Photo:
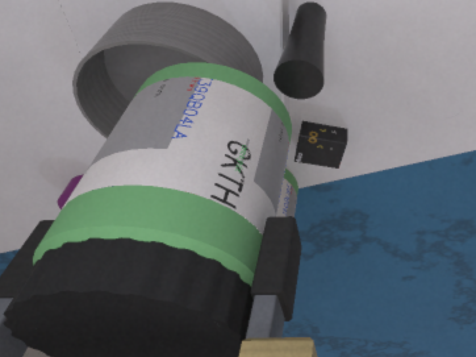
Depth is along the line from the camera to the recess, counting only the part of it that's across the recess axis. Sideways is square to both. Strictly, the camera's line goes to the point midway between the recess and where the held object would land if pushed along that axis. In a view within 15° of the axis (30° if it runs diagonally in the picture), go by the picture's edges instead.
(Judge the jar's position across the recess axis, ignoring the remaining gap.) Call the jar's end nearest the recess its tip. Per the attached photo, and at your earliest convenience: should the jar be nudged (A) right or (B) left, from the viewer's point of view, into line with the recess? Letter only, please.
B

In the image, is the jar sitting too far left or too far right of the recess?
Right

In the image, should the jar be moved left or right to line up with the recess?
Left

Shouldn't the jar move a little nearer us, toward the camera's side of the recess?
No
